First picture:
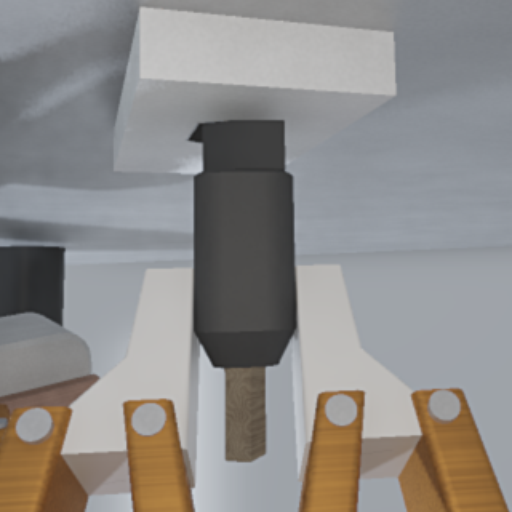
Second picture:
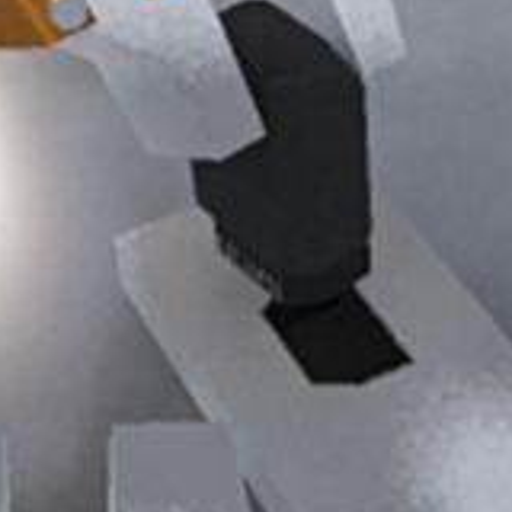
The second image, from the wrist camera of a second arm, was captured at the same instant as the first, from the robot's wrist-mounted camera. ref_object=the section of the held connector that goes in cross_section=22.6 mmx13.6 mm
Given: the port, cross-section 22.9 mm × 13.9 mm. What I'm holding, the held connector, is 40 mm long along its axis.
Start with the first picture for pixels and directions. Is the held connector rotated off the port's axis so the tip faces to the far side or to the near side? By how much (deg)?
0°
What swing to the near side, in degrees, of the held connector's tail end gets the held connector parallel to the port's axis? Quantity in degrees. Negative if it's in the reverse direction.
0
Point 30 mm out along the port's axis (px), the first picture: [229, 287]
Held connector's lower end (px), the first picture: [243, 134]
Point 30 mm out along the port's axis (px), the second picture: [319, 169]
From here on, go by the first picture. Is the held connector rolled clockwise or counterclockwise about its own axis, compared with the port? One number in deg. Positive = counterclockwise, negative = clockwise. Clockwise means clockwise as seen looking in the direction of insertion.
12
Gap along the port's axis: 3.0 mm
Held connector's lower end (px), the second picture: [286, 257]
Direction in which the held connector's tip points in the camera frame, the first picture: [-0.03, -0.99, 0.12]
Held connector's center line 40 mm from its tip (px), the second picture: [266, 37]
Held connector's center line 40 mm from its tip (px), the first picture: [245, 362]
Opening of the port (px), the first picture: [228, 133]
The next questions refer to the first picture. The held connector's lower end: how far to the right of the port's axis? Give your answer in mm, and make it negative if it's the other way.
2.8
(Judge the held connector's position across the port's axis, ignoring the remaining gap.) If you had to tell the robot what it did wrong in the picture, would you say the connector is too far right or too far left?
I'd say it's too far right.
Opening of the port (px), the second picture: [331, 329]
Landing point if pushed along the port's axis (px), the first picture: [243, 117]
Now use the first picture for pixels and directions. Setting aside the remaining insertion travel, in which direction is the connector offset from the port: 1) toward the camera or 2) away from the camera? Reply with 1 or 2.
1
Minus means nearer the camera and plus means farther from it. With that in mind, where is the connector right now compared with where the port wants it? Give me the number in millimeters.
-13.5 mm
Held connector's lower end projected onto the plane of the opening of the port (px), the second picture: [287, 271]
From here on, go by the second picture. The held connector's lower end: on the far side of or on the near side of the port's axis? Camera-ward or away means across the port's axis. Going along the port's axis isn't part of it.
Far side
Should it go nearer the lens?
Yes
